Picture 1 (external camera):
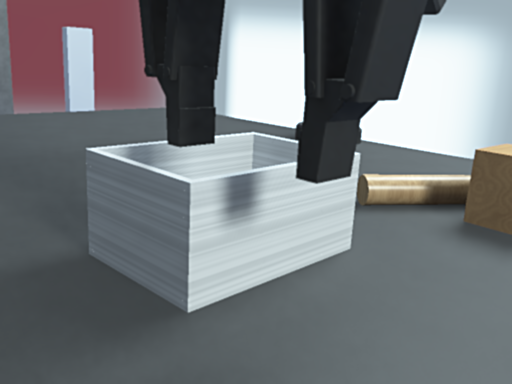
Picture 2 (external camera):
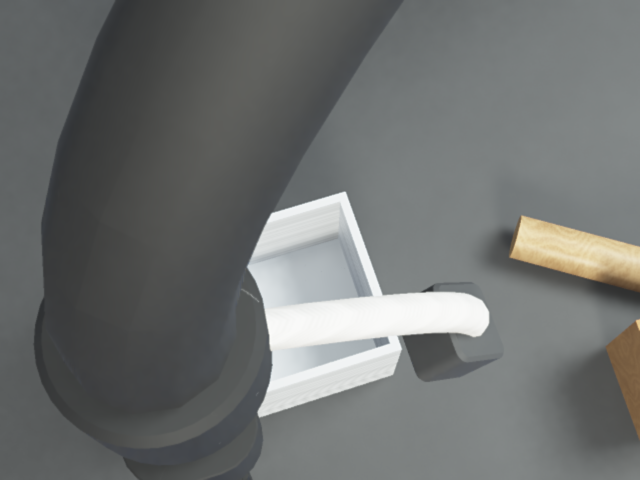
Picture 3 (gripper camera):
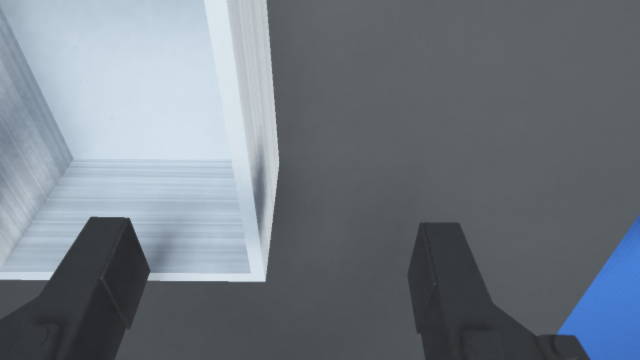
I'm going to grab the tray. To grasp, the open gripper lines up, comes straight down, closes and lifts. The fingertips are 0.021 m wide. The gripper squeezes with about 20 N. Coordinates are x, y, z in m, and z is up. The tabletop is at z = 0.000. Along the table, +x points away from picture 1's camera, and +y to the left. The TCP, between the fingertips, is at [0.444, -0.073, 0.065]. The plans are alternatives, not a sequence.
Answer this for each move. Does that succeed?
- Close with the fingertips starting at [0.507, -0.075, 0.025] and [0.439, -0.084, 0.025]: Yes
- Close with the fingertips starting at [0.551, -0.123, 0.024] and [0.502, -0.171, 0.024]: No
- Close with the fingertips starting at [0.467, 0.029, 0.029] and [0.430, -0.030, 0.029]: No
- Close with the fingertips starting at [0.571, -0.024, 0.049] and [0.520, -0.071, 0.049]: Yes
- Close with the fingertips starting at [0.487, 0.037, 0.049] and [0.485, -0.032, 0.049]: Yes
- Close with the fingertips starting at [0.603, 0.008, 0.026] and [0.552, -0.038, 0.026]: No
